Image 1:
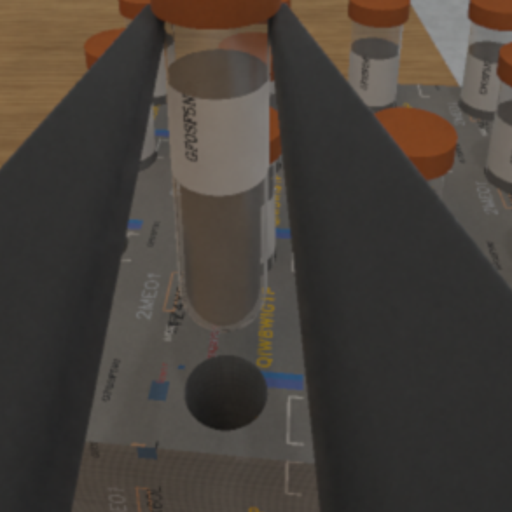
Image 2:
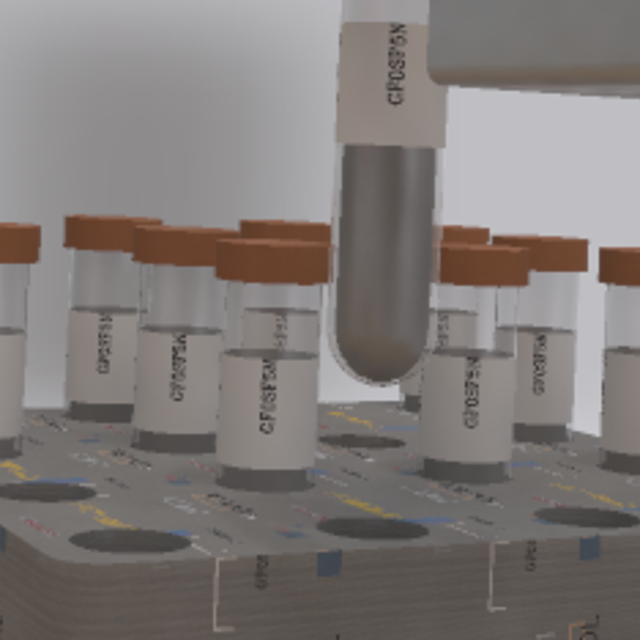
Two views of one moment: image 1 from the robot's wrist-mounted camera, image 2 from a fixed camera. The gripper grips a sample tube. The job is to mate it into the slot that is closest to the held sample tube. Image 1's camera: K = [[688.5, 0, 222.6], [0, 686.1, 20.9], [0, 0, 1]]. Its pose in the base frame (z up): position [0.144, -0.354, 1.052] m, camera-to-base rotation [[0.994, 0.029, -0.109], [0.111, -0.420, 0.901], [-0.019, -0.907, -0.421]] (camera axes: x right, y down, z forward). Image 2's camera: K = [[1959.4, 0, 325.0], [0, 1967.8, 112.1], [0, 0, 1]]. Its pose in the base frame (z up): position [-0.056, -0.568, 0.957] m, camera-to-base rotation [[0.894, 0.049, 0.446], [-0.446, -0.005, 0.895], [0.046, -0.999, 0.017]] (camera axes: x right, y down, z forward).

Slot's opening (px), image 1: (225, 390)
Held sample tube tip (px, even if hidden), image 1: (224, 315)
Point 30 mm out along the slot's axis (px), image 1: (223, 309)
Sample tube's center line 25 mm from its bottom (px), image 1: (222, 239)
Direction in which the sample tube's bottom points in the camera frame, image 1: [0.02, 0.91, 0.42]
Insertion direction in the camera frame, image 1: [0.02, 0.91, 0.42]
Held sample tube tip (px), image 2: (379, 385)
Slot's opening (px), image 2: (372, 528)
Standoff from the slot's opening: 27.9 mm
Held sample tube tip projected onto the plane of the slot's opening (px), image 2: (372, 528)
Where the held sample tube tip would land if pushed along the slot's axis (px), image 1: (225, 390)

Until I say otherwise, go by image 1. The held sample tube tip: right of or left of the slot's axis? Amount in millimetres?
0.0 mm

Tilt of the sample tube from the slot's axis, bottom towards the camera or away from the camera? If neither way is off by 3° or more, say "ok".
ok
